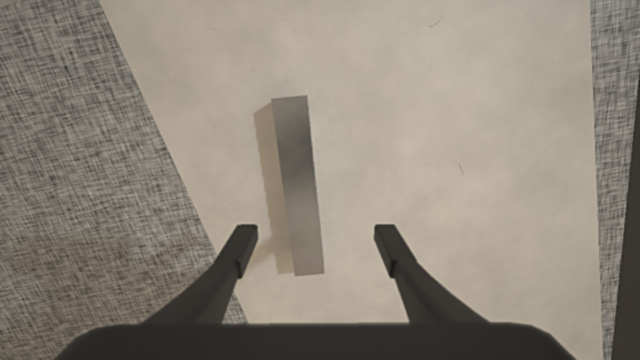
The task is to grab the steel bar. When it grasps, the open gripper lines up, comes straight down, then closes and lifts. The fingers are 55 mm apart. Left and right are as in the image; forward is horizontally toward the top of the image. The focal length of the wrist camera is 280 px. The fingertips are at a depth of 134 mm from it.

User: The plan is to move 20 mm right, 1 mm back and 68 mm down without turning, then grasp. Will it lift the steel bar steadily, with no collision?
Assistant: No.
